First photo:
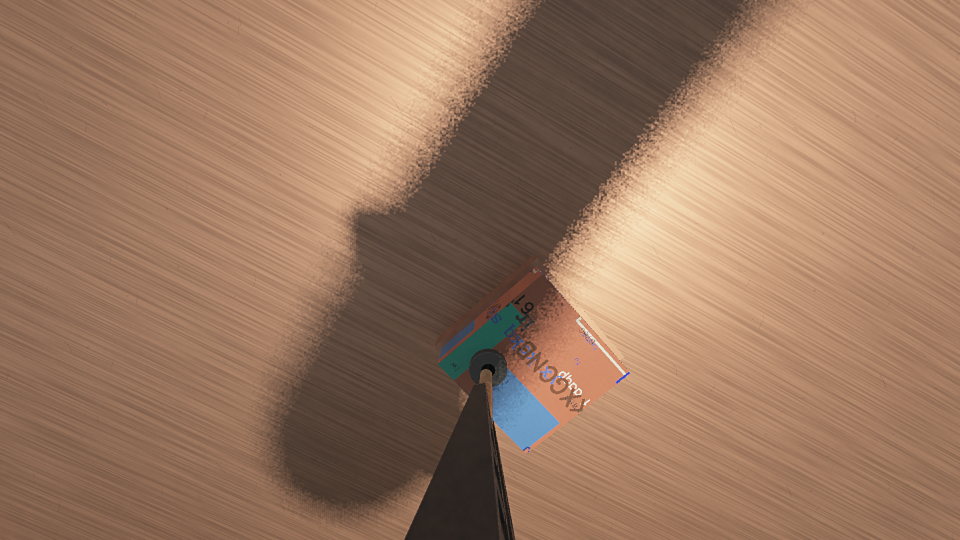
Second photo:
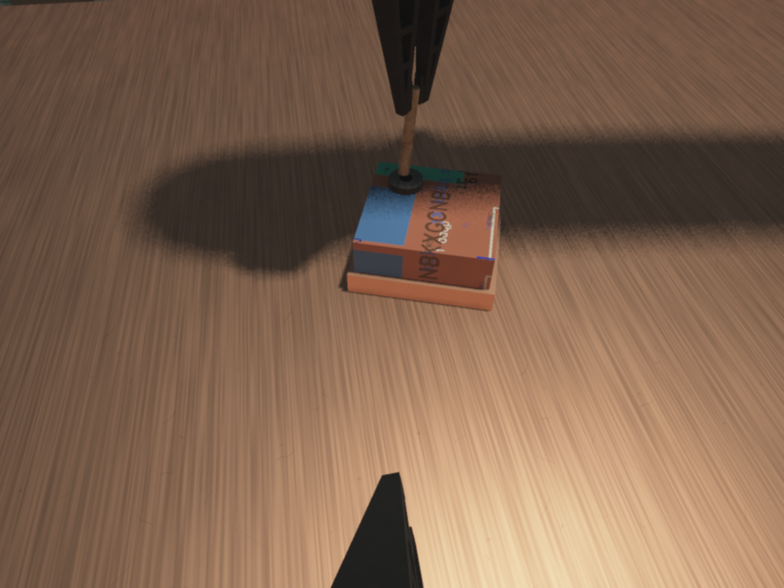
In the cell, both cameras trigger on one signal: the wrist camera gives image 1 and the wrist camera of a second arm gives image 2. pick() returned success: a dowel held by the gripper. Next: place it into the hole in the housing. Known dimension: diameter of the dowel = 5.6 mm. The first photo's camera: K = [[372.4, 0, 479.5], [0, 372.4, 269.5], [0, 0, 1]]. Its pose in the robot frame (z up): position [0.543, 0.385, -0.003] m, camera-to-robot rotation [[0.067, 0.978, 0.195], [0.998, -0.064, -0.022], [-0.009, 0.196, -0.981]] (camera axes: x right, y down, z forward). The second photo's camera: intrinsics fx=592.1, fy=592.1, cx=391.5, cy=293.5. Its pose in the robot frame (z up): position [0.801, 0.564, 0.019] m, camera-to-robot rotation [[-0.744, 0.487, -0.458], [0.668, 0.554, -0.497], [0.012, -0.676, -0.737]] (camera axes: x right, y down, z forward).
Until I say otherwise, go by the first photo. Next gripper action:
Tilt the dowel's back end 7.0 deg farther from the camera, pivoting on its tip. Move the dowel 1 mm right and 1 mm closer to the camera. Then slide it straight in.
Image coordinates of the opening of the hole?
(488, 370)
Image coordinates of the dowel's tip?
(486, 374)
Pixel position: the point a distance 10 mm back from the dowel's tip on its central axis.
(485, 382)
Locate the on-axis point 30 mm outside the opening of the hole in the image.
(489, 405)
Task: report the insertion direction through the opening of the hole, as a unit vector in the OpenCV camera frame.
[0.01, -0.20, 0.98]
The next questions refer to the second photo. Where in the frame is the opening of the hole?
(405, 177)
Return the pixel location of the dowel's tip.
(403, 173)
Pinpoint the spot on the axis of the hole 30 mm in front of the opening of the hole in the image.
(407, 126)
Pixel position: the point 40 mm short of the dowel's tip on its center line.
(412, 99)
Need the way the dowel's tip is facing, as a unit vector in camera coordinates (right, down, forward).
[-0.10, 0.74, 0.67]
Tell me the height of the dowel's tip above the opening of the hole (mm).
2 mm
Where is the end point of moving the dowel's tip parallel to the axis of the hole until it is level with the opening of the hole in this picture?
(403, 177)
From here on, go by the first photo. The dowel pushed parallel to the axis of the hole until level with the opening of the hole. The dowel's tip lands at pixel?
(486, 372)
